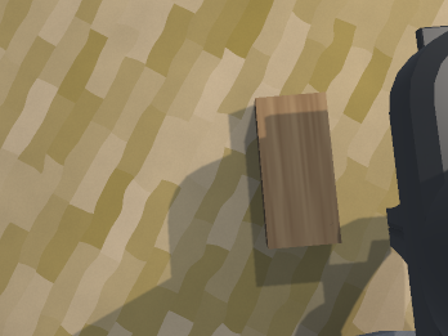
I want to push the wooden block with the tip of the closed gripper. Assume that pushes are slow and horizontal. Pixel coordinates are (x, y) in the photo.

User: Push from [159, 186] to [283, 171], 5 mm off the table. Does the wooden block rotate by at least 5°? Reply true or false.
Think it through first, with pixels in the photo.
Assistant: In the photo, it goes mostly right.
The center of mass is at [295, 169].
The push's line passes through the center of mass.
Pushing right, through the center of mass, slides it with almost no turn.
Answer: false
